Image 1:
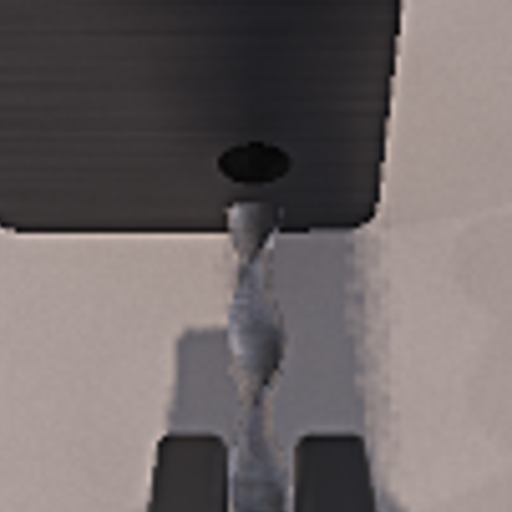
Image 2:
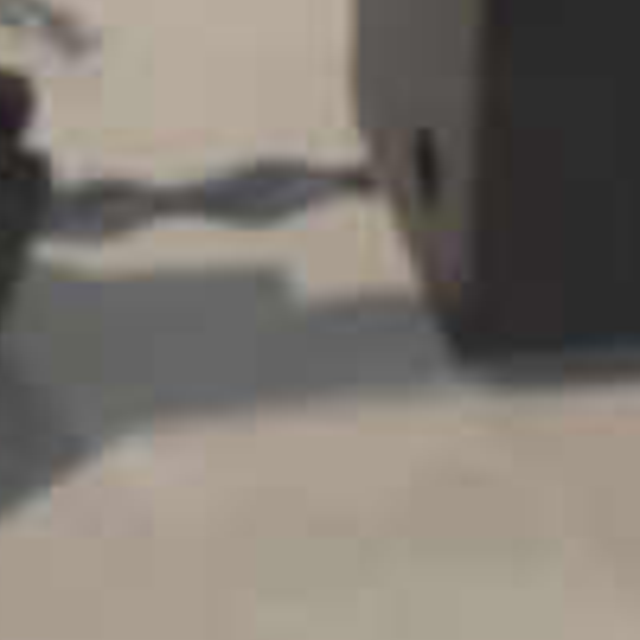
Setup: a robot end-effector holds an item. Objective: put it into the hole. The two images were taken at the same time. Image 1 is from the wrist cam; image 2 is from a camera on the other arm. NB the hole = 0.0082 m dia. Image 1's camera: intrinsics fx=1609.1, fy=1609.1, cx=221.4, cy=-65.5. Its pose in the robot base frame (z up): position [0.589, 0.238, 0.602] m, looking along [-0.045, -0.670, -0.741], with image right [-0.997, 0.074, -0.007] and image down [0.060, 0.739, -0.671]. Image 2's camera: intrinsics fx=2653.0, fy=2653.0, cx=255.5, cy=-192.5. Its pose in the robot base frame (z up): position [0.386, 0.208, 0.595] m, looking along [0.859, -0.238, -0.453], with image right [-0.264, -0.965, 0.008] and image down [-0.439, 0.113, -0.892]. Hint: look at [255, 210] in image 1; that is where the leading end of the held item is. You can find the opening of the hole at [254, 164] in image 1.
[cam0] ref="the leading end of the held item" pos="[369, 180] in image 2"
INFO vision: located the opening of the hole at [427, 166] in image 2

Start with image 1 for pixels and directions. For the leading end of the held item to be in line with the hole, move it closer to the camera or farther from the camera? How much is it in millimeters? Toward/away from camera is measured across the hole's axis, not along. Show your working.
Image 1: leading end at [255, 210], hole at [254, 164]
Image 2: leading end at [369, 180], hole at [427, 166]
Let g be the gap along the axis, d the offset away from image 1's camera, and s the offset to the right in image 1
s ≈ 0.0 mm
In image 1 it looks 5.0 mm out along the axis: 0.83 g + 0.56 d = 5.0
In image 2 it looks 0.7 mm across the axis (down is positive): 0.82 d + 0.57 s = 0.7
Solving: g = 5.4 mm, d = 0.9 mm
Final answer: Closer, 0.9 mm
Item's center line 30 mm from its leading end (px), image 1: [259, 478]
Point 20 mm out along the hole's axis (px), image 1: [257, 328]
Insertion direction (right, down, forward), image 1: [0.00, -0.74, 0.67]
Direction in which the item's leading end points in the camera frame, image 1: [0.00, -0.74, 0.67]
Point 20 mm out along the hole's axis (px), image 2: [214, 189]
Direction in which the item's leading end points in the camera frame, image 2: [0.98, -0.08, 0.17]
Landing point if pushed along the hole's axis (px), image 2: [426, 174]
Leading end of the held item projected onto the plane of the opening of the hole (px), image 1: [254, 168]
